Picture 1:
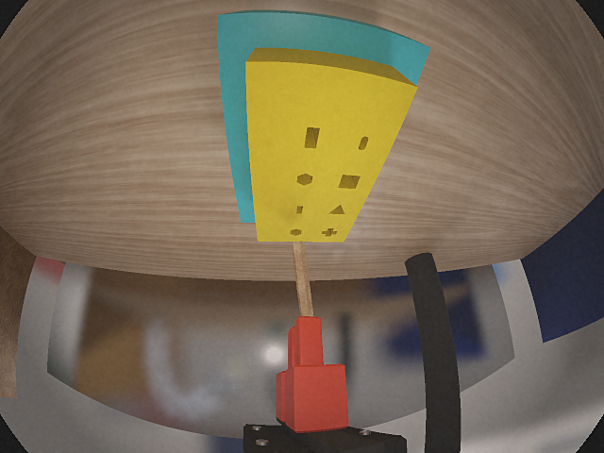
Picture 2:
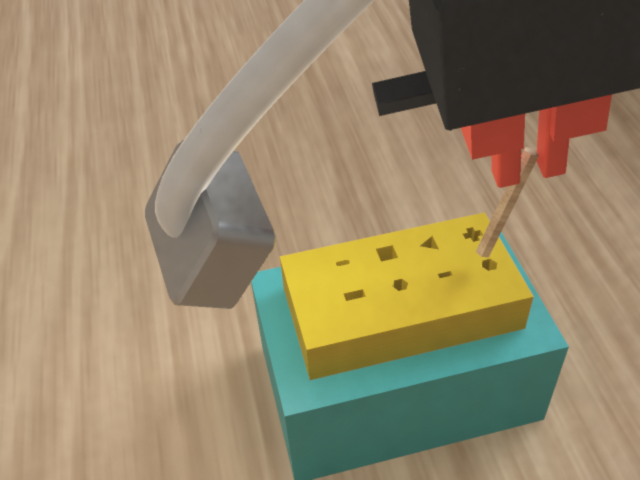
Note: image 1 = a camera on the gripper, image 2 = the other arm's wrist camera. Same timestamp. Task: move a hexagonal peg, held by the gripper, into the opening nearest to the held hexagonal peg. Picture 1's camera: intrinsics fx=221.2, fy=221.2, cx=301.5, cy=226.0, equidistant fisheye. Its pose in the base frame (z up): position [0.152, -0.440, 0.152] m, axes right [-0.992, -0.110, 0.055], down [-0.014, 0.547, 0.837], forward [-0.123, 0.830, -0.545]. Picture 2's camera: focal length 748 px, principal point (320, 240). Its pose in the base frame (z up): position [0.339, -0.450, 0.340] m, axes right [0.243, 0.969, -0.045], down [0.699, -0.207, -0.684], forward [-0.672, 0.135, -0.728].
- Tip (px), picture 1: (297, 242)
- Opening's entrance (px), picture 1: (295, 232)
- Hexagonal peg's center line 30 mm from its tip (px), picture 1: (304, 298)
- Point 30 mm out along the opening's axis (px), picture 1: (298, 283)
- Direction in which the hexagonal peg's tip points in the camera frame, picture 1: [-0.12, -0.97, 0.22]
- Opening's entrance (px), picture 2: (489, 264)
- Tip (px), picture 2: (482, 252)
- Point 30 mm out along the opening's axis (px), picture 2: (498, 217)
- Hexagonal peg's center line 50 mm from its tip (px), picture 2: (530, 155)
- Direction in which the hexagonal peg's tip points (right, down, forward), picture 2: [-0.26, 0.79, 0.56]
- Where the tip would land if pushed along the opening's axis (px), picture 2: (480, 266)
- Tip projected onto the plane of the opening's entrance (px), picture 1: (296, 228)

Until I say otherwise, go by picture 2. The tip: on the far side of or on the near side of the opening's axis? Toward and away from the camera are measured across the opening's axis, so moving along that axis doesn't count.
Near side

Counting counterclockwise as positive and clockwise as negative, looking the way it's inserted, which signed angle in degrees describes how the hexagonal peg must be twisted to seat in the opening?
8°

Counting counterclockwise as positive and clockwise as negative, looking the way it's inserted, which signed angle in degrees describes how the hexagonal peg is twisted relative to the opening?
-8°

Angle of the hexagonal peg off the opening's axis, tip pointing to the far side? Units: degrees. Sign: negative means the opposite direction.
-16

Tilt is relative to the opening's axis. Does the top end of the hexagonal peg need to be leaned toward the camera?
Yes

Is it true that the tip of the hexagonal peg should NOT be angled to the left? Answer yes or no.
yes
